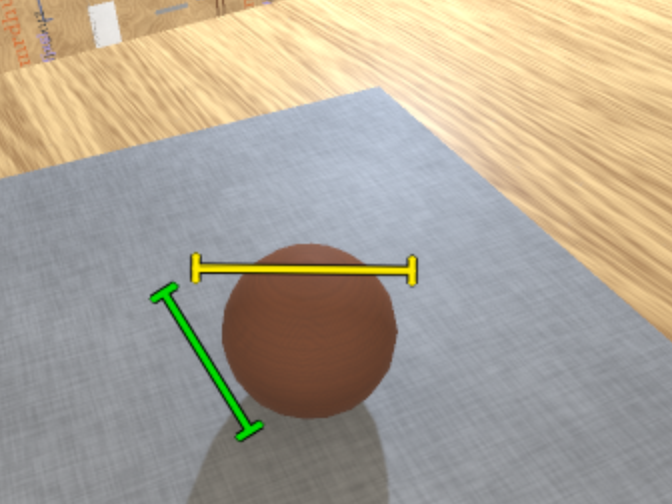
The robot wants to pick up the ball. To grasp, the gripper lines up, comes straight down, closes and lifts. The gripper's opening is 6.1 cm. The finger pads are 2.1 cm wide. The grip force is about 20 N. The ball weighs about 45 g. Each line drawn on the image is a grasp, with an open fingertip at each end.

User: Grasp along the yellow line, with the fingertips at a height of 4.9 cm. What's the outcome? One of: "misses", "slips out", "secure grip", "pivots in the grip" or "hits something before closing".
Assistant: slips out
